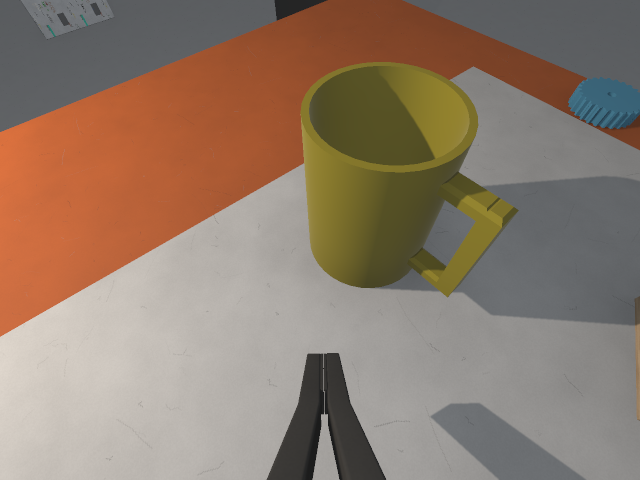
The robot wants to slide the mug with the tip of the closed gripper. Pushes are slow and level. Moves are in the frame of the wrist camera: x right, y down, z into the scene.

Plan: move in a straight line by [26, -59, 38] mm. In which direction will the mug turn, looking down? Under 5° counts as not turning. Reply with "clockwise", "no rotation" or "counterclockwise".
no rotation

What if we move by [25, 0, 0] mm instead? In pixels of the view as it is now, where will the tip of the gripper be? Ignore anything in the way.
[384, 364]

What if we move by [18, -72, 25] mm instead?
[360, 197]
